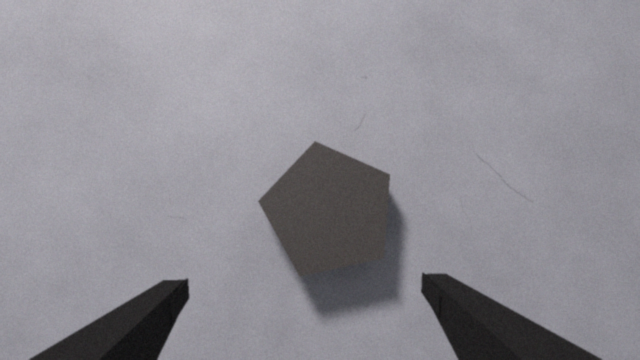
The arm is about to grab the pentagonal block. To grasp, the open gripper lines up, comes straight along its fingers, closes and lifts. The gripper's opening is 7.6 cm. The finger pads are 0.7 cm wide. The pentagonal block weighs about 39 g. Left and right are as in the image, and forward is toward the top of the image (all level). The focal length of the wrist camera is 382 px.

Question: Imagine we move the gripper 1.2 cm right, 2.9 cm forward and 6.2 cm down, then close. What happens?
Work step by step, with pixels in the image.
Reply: Open fingertips: (255, 215) and (406, 213)
Their height above the table: 0.4 cm
Way in: clear.
The fingers overlap it by 1.4 cm from their tips.
Width at the pads: 5.8 cm
Once gripped, the pads press on it about 20° from head-on.
Weight: about 39 g
Center of mass: (328, 210)
The pads can hold that.
Answer: It's held firmly, and lifts cleanly.

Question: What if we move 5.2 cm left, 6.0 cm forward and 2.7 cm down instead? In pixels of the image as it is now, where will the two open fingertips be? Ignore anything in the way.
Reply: (91, 133) and (274, 132)

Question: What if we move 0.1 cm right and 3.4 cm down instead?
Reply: (215, 279) and (398, 275)

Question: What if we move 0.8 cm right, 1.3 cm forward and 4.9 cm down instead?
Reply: (240, 247) and (405, 243)
